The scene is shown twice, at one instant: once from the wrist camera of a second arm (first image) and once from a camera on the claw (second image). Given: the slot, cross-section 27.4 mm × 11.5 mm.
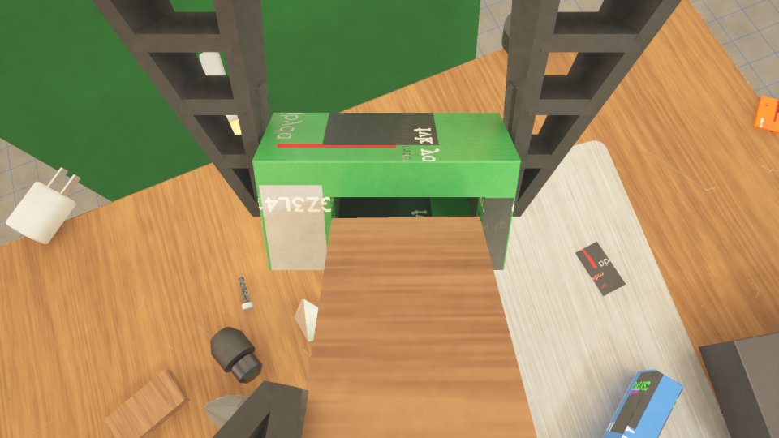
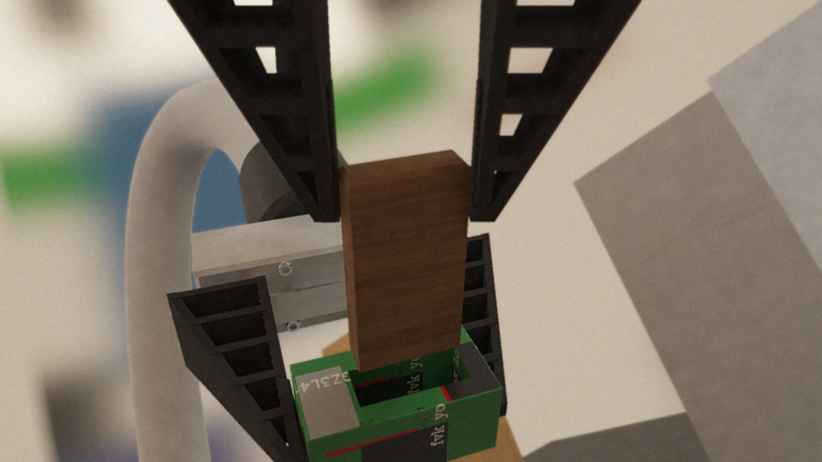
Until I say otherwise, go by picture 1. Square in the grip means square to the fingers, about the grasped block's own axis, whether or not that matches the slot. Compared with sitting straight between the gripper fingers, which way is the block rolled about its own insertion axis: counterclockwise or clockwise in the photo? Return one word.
counterclockwise
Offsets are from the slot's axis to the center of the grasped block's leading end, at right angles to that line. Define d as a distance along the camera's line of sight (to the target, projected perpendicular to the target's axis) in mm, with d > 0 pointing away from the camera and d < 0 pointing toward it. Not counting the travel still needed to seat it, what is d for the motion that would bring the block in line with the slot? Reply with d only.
2.0
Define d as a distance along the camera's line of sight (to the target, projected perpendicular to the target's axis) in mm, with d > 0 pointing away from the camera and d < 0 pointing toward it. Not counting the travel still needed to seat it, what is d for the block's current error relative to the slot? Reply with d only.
-2.0
